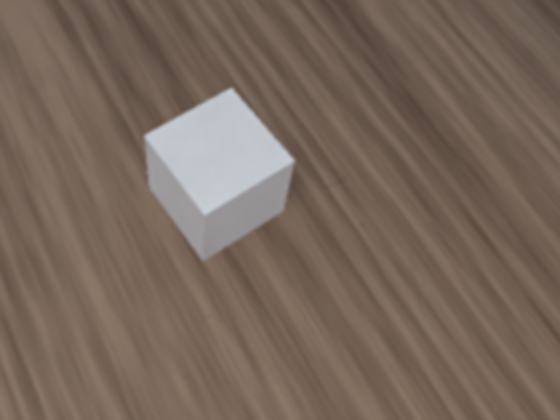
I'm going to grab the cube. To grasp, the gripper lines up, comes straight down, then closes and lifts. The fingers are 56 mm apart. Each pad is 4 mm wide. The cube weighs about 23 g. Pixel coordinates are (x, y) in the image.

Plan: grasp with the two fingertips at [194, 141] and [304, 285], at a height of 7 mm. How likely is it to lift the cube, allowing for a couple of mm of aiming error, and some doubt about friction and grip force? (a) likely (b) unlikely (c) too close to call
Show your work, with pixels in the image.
Way in: clear.
The fingers overlap it by 22 mm from their tips.
Width at the pads: 29 mm
Once gripped, the pads press on it head-on.
Weight: about 23 g
Center of mass: [217, 175], 4 mm horizontally from the middle of where it's gripped
The pads can hold that.
Answer: a
